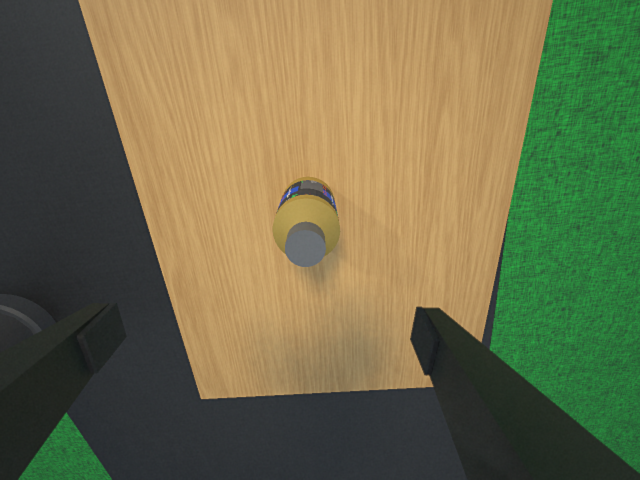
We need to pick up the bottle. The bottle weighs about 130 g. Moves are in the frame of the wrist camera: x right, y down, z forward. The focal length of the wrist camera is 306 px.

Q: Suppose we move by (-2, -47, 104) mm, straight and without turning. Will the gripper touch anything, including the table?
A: No.

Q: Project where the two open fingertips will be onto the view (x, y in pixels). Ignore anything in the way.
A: (218, 212) and (364, 215)
